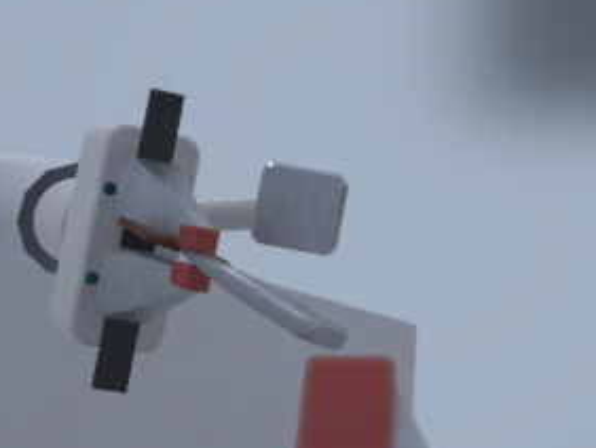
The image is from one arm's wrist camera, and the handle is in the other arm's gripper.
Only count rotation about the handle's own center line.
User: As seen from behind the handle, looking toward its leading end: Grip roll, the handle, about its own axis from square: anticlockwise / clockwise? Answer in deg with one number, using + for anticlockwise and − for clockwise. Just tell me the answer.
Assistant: 9
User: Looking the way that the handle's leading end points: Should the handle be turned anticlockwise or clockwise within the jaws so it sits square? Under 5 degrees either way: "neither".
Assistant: Clockwise
